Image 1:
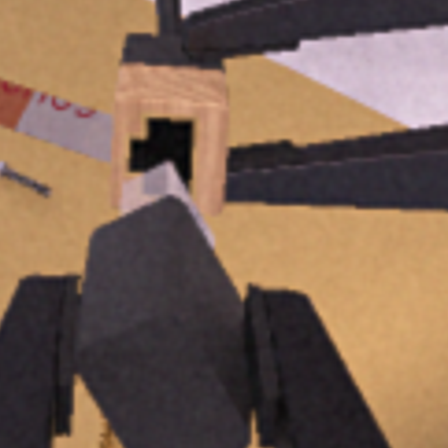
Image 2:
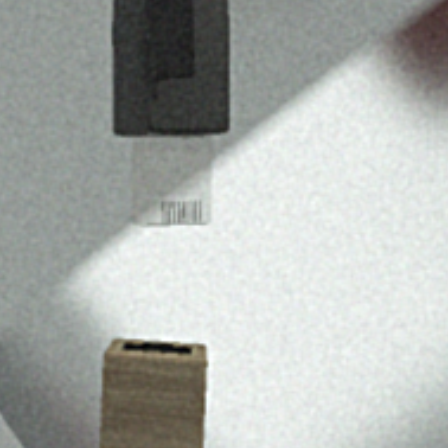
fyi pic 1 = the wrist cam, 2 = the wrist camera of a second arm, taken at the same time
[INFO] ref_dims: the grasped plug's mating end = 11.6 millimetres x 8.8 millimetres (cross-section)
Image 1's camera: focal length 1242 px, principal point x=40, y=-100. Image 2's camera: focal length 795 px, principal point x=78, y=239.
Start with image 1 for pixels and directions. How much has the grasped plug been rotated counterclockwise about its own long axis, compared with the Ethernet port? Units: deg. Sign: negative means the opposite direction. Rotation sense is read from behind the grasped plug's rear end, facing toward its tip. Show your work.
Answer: Across its tip, its midline runs from x=138, y=223 to x=199, y=194
Matched to the Ethernet port, that would run from x=133, y=206 to x=204, y=212
So it's rolled about 32° counterclockwise
So: 32

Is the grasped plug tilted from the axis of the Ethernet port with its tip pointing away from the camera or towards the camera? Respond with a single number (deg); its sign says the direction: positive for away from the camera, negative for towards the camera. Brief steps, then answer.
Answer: Tip at x=168, y=209
30 mm back along its center line: x=164, y=346
If it were straight, that would be at x=164, y=332
The difference has a component of 14.4 px away from the camera
At about 9.02 px/mm, that's 14.4 / 9.02 = 1.6 mm
Its rear end leans asin(1.6 / 30) = 3° that way, so its tip points towards the camera
So: -3

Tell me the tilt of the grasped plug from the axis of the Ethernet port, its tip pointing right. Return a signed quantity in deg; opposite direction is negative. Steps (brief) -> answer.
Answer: Tip at x=168, y=209
30 mm back along its center line: x=164, y=346
If it were straight, that would be at x=164, y=332
The difference has a component of 0.0 px left
At about 9.92 px/mm, that's 0.0 / 9.92 = 0.0 mm
Its rear end leans asin(0.0 / 30) = 0° that way
So: 0

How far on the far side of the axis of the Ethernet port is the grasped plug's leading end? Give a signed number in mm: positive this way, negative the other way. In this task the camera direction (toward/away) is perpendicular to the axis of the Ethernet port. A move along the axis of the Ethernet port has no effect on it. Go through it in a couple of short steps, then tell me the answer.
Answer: Image 1: tip at x=168, y=209, Ethernet port at x=168, y=157
Image 2: tip at x=171, y=224, Ethernet port at x=157, y=348
Let g be the gap along the axis, d the offset away from image 1's camera, and s the offset to the right in image 1
s ≈ 0.3 mm
In image 1 it looks 6.4 mm out along the axis: 0.37 g + 0.93 d = 6.4
In image 2 it looks 20.7 mm out along the axis: 0.98 g - 0.19 s = 20.7
Solving: g = 21.2 mm, d = -1.5 mm
So: -1.5
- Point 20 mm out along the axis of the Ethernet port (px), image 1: x=166, y=217
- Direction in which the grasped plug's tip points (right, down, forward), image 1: [0.11, -0.22, 0.97]
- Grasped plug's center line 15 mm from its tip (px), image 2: x=171, y=134
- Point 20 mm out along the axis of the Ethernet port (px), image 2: x=162, y=231
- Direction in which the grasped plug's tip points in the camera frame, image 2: [0.01, 1.00, 0.05]
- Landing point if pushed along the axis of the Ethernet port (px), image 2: x=166, y=349
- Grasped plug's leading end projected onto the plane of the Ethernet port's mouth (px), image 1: x=170, y=147

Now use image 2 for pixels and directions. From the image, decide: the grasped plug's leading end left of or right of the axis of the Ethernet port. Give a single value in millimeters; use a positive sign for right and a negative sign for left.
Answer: 1.5

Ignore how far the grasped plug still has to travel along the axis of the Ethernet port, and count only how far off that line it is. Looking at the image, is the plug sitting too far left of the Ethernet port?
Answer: No
